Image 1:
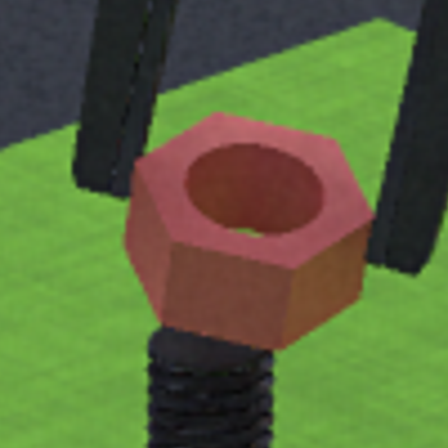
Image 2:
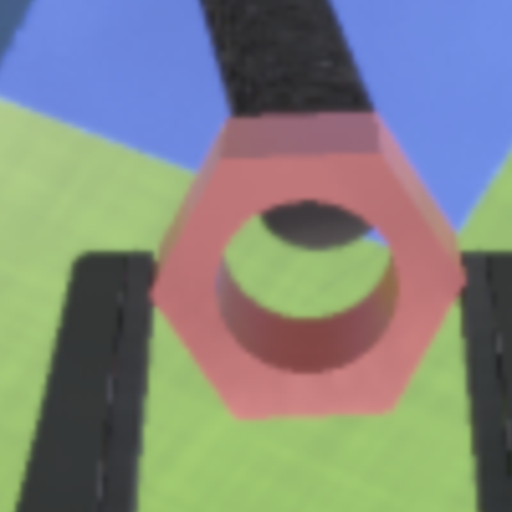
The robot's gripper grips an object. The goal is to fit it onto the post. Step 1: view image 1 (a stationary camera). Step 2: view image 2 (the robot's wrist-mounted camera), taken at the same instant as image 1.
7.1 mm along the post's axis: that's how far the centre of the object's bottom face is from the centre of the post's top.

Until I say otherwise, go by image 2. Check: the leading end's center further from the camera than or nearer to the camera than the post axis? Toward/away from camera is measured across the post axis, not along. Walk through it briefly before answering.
Image 2: leading end at (307, 236), post at (327, 191)
Image 1: leading end at (240, 275), post at (211, 339)
Let g be the gap along the axis, d the offset away from image 2's camera, and s the offset to the right in image 2
s ≈ -2.5 mm
In image 2 it looks 2.7 mm out along the axis: 0.57 g + 0.82 d + 0.01 s = 2.7
In image 1 it looks 5.9 mm out along the axis: 0.91 g + 0.41 d - 0.02 s = 5.9
Solving: g = 7.2 mm, d = -1.7 mm
So: nearer
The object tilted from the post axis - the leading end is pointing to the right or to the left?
right
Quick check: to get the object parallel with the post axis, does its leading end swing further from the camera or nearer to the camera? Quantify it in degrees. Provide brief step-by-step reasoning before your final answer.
Leading end at (307, 236)
10 mm back along its center line: (307, 286)
If it were straight, that would be at (332, 317)
The difference has a component of 32.9 px nearer to the camera
At about 11.47 px/mm, that's 32.9 / 11.47 = 2.9 mm
Its tail end leans asin(2.9 / 10) = 17° that way, so its leading end points further from the camera
So: nearer, 17°
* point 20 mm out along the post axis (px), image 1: (213, 137)
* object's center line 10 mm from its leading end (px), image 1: (254, 190)
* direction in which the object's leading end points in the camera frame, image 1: [-0.13, 0.71, 0.69]
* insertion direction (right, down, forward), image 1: [-0.01, 0.88, 0.47]
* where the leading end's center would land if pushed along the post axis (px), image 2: (291, 185)
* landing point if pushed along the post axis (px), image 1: (239, 346)
